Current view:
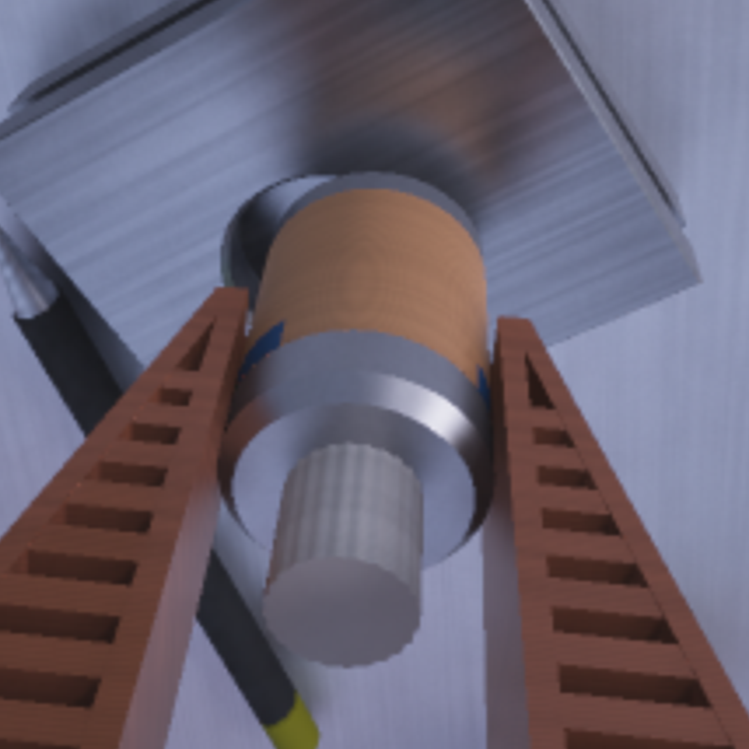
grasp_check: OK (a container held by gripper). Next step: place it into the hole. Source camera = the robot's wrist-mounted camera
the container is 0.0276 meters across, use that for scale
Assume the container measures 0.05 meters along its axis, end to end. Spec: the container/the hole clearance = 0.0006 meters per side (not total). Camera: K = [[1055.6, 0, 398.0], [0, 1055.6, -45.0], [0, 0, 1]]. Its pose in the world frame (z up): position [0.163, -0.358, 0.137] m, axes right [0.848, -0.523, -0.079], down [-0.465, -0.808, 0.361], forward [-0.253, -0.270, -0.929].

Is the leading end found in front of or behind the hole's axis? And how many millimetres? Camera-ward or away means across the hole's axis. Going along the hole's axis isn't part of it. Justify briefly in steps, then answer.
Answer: Leading end at [378, 253], hole at [331, 271]
Gap along the axis ≈ 2.9 mm
Pushed straight in, it lands at [380, 240]
Its miss has a component of 39.5 px toward the viewer
Scale that way ≈ 6.13 px/mm
Offset = 39.5 / 6.13 = 6.4 mm
=> 6.4 mm in front
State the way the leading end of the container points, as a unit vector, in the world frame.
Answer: [-0.03, 0.02, -1.00]
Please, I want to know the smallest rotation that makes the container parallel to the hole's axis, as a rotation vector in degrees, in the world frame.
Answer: [-1, -1, 0]
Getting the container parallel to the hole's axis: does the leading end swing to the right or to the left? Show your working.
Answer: Leading end at [378, 253]
30 mm back along its center line: [359, 434]
If it were straight, that would be at [350, 433]
The difference has a component of 9.5 px to the right
At about 9.61 px/mm, that's 9.5 / 9.61 = 1.0 mm
Its back end leans asin(1.0 / 30) = 2° that way, so its leading end points to the left
=> right
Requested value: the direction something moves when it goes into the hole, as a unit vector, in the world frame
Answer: [0.00, 0.00, -1.00]
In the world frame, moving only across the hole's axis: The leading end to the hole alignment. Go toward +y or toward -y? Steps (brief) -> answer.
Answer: Move to the right ≈ -5.7 mm, along [0.75, -0.66, 0.00]
Move away from the viewer ≈ 6.4 mm, along [-0.66, -0.75, 0.00]
y: -5.7 × -0.66 + 6.4 × -0.75 = -1.0 mm
=> -y
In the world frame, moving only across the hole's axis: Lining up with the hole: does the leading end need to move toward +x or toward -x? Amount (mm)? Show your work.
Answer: Move to the right ≈ -5.7 mm, along [0.75, -0.66, 0.00]
Move away from the viewer ≈ 6.4 mm, along [-0.66, -0.75, 0.00]
x: -5.7 × 0.75 + 6.4 × -0.66 = -8.5 mm
=> 8.5 mm -x
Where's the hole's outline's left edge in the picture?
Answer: [227, 251]
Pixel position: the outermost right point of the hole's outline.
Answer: [435, 291]
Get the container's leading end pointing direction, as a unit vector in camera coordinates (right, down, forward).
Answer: [0.05, -0.37, 0.93]
